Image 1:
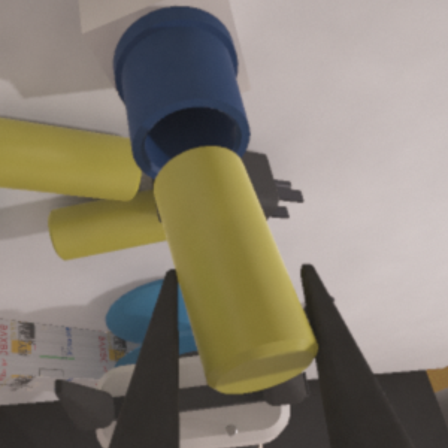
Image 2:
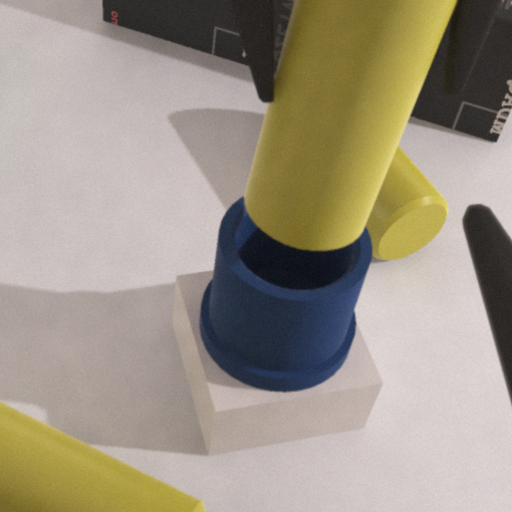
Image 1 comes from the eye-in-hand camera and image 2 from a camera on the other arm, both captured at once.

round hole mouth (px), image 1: [191, 146]
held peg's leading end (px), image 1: [197, 178]
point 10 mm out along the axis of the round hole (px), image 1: [197, 174]
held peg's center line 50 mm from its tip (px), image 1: [254, 342]
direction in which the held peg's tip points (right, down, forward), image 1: [-0.25, -0.84, 0.47]
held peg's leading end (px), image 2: [302, 212]
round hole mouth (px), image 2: [295, 239]
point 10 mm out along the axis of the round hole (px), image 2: [302, 207]
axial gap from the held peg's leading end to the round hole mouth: 10.0 mm
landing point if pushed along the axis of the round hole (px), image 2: [295, 244]
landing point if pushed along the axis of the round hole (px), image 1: [191, 149]
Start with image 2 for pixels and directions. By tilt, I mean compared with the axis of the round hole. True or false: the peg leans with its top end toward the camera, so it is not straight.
False
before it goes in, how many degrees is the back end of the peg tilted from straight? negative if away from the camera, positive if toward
-6°
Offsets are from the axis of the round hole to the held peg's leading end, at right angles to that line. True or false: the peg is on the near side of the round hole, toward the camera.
True
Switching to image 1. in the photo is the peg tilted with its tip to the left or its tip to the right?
left
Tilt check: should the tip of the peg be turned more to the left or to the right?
right
